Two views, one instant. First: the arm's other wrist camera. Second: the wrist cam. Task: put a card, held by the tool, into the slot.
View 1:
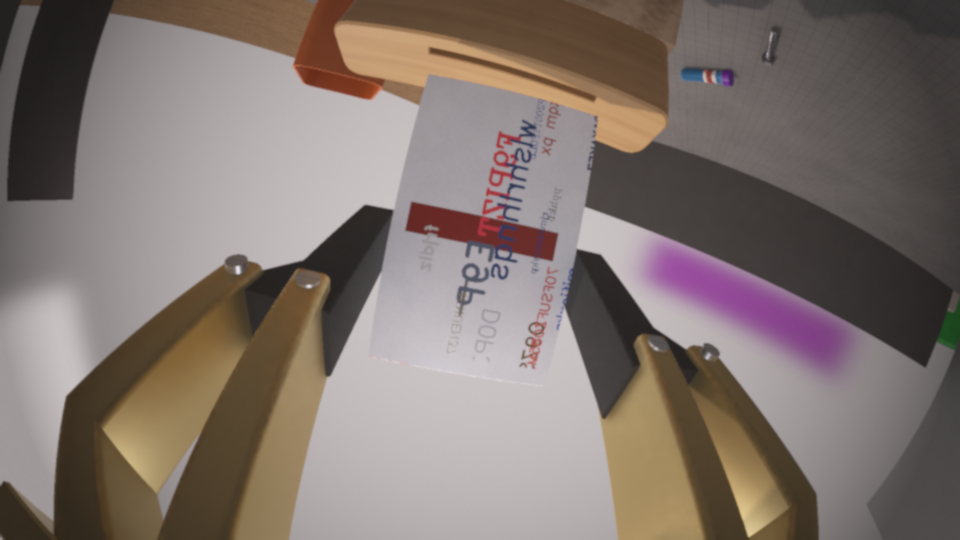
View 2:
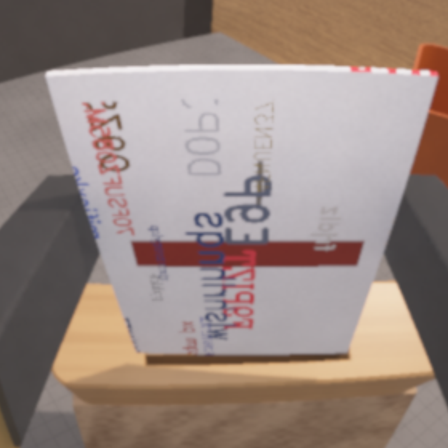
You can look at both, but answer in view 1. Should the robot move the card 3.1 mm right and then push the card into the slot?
Not yet. That move goes the wrong way. Tilt the card's rear end 6° left and 13° to the near side, pivoting on its tip. Twist it 4° counterclockwise, as seen from its rear end. Move the card 3.1 mm left. Then slide it straight in.
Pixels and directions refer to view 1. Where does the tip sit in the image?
(515, 92)
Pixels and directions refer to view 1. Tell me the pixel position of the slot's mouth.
(512, 71)
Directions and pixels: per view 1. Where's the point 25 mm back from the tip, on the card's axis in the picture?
(500, 168)
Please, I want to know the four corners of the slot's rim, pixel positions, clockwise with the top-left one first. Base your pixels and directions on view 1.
(428, 47), (597, 97), (594, 102), (429, 53)
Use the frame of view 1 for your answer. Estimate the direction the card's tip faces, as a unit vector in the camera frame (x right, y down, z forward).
[0.20, -0.98, -0.04]
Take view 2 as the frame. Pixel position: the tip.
(241, 353)
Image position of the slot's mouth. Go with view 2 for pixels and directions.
(249, 358)
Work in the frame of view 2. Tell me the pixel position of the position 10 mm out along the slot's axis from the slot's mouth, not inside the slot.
(254, 350)
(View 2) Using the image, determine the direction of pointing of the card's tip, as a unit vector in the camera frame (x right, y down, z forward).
[0.00, 0.61, 0.79]
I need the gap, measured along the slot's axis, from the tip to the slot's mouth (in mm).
8.6
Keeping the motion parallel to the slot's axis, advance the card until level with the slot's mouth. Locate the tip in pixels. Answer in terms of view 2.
(238, 359)
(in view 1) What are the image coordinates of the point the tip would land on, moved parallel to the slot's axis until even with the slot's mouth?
(522, 73)
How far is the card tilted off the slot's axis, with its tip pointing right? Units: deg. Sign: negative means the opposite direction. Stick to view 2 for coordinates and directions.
+6
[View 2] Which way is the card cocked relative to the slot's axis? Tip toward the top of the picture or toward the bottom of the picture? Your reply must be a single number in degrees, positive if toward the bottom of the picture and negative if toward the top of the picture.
+13
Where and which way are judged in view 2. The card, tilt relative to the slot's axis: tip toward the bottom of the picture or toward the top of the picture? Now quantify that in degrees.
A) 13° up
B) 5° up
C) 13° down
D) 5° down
C
